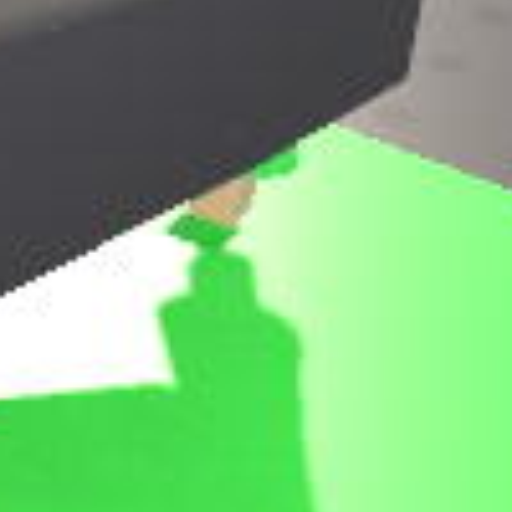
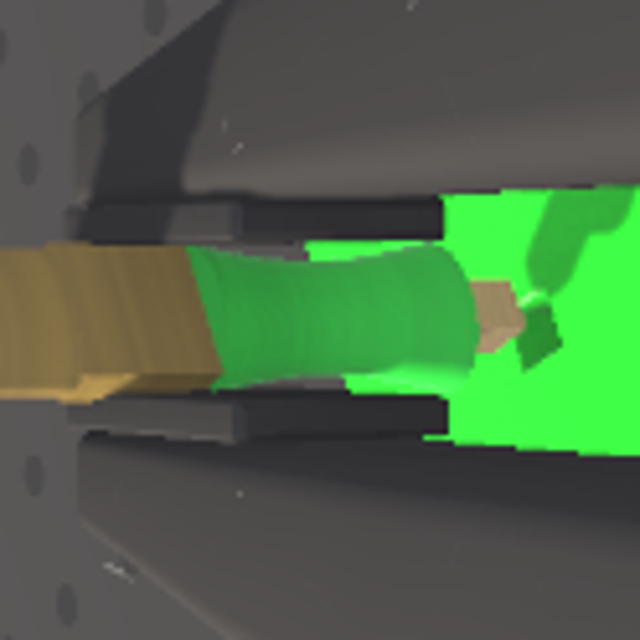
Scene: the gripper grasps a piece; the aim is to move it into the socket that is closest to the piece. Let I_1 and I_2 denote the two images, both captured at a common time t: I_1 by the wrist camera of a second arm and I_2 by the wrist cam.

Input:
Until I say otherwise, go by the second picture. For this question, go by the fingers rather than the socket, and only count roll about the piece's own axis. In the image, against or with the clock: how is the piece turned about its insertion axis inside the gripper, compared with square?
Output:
against the clock

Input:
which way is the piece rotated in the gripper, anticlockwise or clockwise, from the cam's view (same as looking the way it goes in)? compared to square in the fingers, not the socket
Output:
anticlockwise

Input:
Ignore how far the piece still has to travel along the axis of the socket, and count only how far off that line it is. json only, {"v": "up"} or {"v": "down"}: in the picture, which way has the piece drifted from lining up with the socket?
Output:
{"v": "up"}

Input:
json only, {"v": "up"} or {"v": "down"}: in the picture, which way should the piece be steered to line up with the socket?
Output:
{"v": "down"}
